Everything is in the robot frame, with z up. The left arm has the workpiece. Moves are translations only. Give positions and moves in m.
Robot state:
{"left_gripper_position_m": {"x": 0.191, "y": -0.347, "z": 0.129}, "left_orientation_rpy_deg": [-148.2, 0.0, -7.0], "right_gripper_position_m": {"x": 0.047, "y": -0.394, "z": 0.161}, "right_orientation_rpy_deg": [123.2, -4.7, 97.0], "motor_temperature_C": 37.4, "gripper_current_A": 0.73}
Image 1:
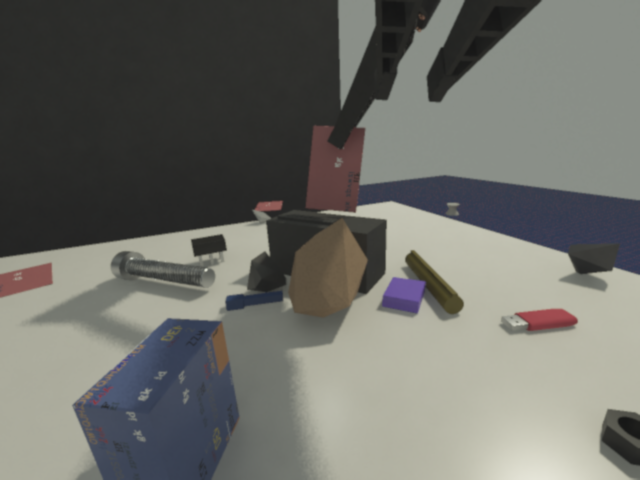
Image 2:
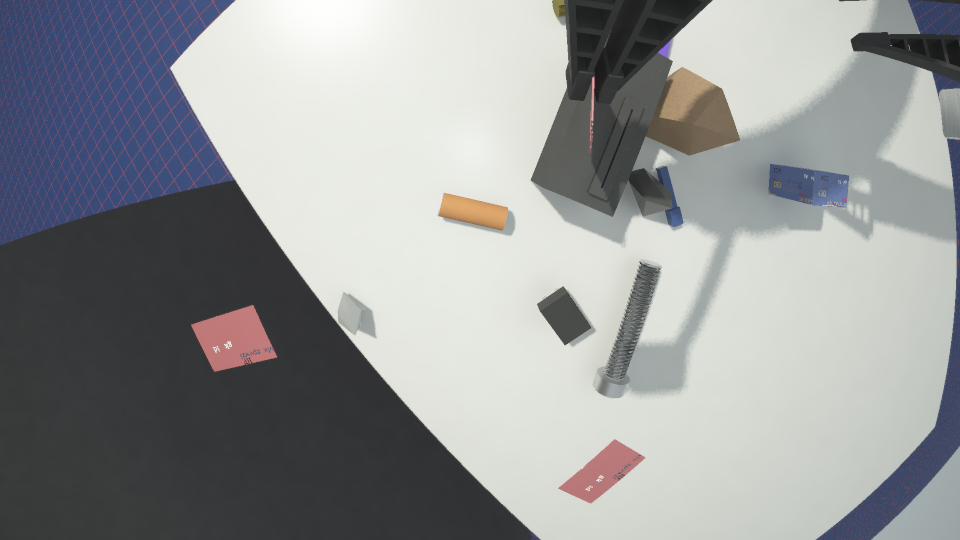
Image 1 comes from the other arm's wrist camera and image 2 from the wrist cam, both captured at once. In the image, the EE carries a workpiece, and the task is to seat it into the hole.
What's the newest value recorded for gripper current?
0.73 A
